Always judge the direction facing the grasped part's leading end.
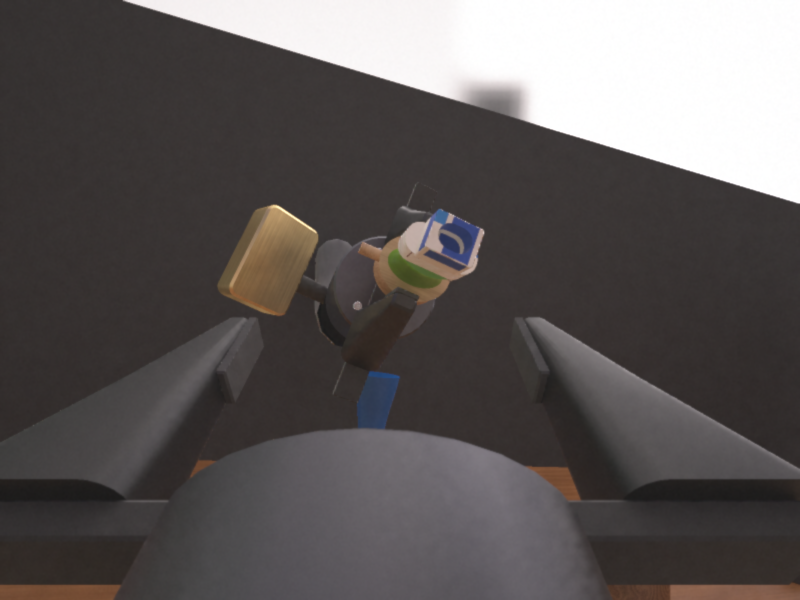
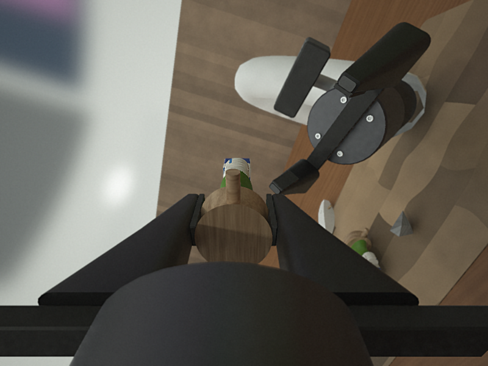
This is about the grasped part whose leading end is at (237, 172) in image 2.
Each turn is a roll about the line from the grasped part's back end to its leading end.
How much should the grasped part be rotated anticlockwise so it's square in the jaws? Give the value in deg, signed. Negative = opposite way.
0
